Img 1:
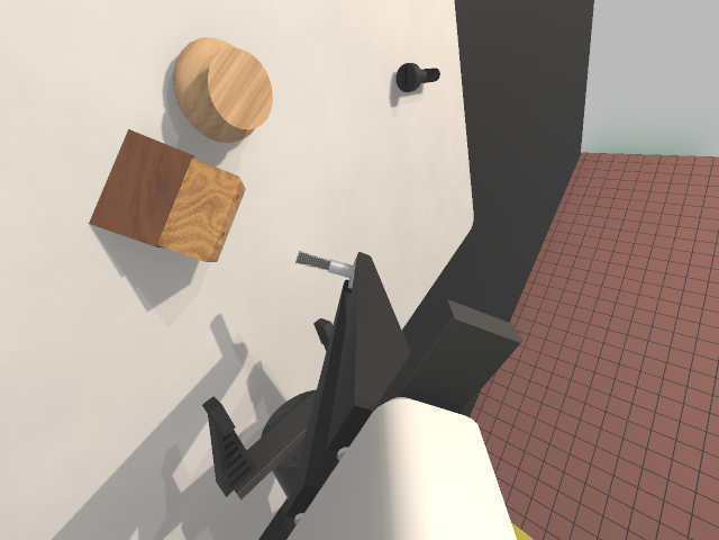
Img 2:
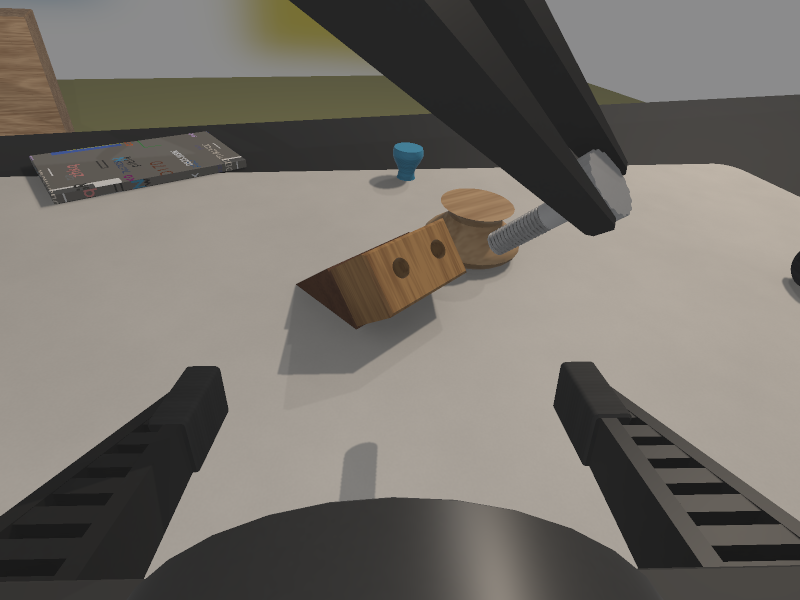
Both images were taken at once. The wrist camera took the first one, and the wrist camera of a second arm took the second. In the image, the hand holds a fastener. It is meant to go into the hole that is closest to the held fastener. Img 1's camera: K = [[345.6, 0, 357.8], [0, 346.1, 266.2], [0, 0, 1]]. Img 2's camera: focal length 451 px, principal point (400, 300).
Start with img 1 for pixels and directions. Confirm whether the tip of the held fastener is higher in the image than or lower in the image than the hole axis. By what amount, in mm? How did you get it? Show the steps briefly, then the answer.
Leading end at (297, 256), hole at (221, 238)
Gap along the axis ≈ 41.5 mm
Pushed straight in, it lands at (226, 230)
Its miss has a component of 9.5 px up in the image
Scale that way ≈ 1.82 px/mm
Offset = 9.5 / 1.82 = 5.2 mm
Answer: Higher, 5.2 mm
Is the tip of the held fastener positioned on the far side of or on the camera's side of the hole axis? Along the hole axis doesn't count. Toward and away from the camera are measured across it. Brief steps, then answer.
Img 1: leading end at (297, 256), hole at (221, 238)
Img 2: leading end at (495, 244), hole at (401, 267)
Let g be the gap along the axis, d the offset away from img 1's camera, and s the offset downward in img 1
s ≈ -5.2 mm
In img 1 it looks 41.6 mm out along the axis: 0.98 g + 0.18 d = 41.6
In img 2 it looks 4.0 mm across the axis (down is positive): 1.0 d + 0.1 s = 4.0
Solving: g = 41.6 mm, d = 4.5 mm
Answer: Far side
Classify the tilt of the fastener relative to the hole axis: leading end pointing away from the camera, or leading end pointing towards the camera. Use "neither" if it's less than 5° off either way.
Away
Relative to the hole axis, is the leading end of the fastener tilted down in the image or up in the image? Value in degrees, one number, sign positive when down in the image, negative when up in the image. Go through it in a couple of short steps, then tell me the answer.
Leading end at (297, 256)
30 mm back along its center line: (347, 270)
If it were straight, that would be at (345, 274)
The difference has a component of 4.3 px up in the image
At about 1.69 px/mm, that's 4.3 / 1.69 = 2.5 mm
Its tail end leans asin(2.5 / 30) = 5° that way, so its leading end points down in the image
Answer: 5
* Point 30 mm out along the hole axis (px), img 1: (274, 258)
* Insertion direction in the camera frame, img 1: [-0.92, -0.35, -0.19]
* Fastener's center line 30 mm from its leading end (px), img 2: (578, 199)
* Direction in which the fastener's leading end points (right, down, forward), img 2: [-0.60, 0.31, 0.74]
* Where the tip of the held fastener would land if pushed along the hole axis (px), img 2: (415, 273)
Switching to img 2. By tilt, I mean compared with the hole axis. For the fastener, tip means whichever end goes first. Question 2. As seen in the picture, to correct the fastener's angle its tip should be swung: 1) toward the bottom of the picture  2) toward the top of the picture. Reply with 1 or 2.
2
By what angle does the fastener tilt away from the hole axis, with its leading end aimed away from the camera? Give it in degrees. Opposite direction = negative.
-4
